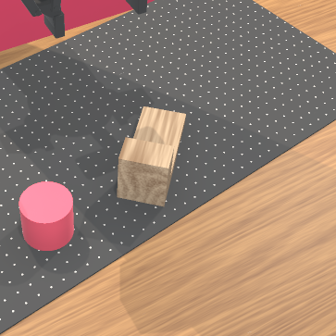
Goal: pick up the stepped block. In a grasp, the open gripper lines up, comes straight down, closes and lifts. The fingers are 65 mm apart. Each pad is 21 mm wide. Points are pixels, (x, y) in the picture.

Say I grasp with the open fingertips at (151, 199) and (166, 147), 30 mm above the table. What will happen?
It's held firmly, and lifts cleanly.
